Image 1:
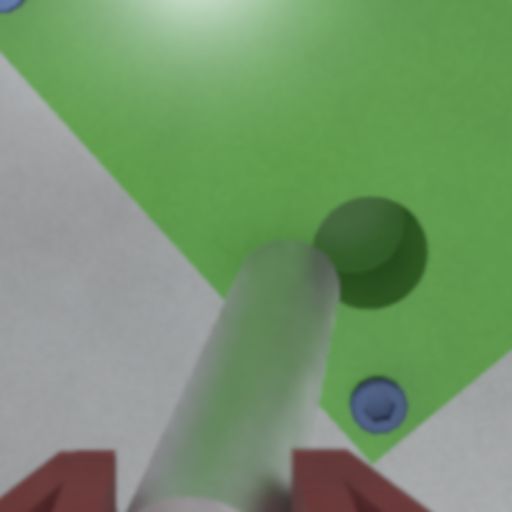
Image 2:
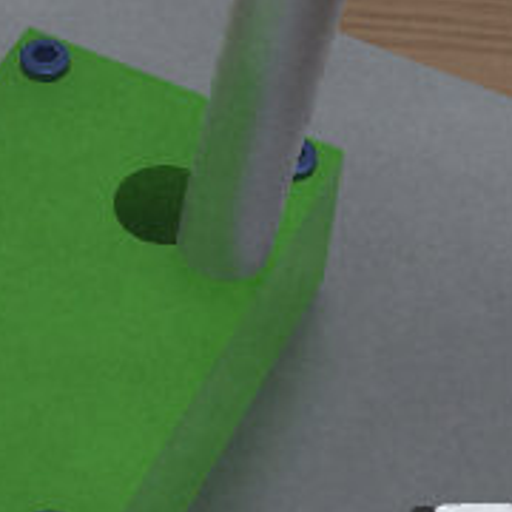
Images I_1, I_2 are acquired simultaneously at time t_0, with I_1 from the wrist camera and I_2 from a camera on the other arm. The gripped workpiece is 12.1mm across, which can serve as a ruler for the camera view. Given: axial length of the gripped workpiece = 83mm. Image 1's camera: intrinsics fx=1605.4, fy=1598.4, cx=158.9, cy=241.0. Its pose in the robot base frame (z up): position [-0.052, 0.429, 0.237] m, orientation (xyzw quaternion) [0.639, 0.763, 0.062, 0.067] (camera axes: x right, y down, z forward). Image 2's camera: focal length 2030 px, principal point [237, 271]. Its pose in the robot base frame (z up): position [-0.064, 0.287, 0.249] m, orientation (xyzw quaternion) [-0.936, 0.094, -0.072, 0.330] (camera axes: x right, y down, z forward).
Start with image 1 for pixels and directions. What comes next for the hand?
Tilt the gripped workpiece's rear end 7 degrees right, pivoting on its tip. Move the gripped workpiece 9.7 mm right and 3.9 mm up in the image. Then guide it straight in.
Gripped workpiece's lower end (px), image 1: [287, 289]
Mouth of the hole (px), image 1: [369, 253]
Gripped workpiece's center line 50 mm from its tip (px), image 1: [243, 425]
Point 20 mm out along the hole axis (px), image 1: [389, 288]
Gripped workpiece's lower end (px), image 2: [224, 241]
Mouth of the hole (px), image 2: [166, 204]
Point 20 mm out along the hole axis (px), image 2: [173, 96]
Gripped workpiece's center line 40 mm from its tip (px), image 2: [276, 41]
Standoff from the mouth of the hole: 1.9 mm
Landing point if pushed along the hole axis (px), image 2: [223, 251]
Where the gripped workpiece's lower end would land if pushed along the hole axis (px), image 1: [286, 285]

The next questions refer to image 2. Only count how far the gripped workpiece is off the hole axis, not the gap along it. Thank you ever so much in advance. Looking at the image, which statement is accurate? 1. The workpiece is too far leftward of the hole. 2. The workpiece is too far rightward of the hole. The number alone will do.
2

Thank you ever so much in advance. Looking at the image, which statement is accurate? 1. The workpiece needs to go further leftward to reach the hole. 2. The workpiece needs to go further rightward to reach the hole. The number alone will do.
1
